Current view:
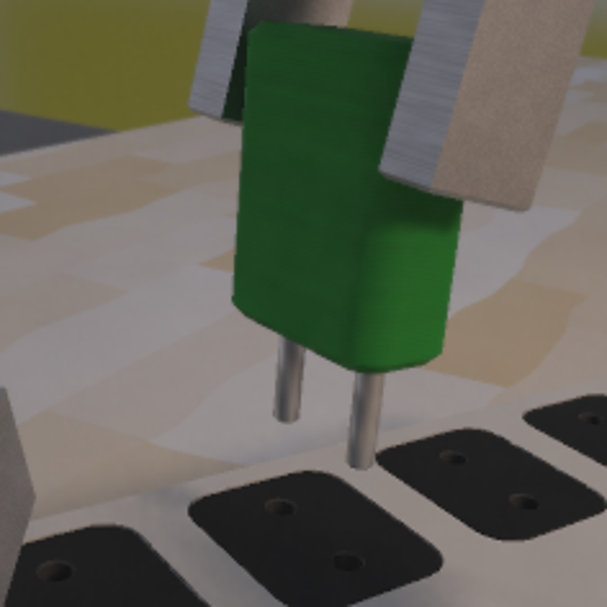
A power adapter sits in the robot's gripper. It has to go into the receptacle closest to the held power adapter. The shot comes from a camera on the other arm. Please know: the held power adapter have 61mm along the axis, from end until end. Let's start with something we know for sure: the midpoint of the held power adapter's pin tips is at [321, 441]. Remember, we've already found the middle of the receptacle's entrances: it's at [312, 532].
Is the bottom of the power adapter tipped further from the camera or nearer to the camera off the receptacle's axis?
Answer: Nearer
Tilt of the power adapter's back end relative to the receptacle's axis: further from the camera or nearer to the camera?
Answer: Further
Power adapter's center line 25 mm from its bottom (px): [336, 288]
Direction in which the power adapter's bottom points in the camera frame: [-0.10, 0.92, 0.38]
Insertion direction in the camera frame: [-0.09, 0.91, 0.41]
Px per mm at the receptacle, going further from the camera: 3.2
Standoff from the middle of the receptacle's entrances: 16.8 mm
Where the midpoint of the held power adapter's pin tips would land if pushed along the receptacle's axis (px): [312, 532]
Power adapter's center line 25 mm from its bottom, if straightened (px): [335, 290]
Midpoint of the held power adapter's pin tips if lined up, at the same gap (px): [321, 441]
